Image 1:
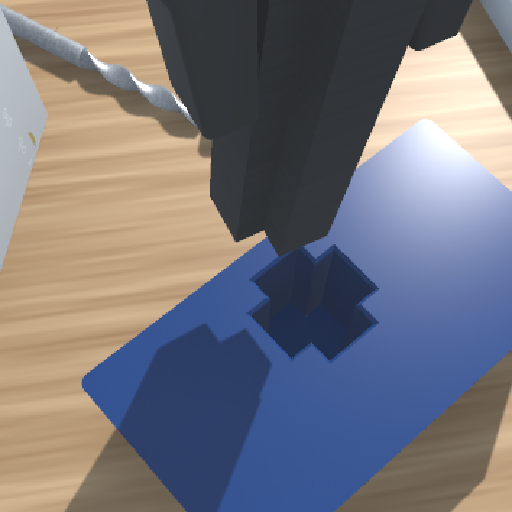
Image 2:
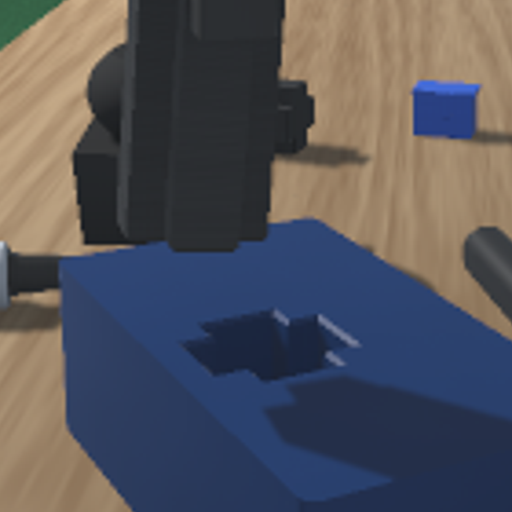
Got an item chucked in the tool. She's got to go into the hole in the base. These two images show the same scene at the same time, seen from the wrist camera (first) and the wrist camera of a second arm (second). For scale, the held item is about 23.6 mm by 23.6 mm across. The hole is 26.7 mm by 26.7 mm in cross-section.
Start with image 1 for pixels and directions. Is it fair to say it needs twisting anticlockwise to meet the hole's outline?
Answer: Yes
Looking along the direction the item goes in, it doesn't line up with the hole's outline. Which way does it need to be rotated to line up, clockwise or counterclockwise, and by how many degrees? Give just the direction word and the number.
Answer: counterclockwise 13
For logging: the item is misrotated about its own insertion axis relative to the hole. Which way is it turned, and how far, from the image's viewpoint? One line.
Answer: clockwise 13 degrees
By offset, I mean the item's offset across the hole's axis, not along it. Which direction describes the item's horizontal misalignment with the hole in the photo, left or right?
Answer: Left
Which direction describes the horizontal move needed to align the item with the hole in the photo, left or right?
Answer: Right
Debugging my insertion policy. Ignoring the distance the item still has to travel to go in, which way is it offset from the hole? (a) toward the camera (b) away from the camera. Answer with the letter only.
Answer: b
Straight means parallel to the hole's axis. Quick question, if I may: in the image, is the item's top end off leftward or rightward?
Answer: It is off 6° rightward.
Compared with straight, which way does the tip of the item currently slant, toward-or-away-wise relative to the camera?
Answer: Away from the camera
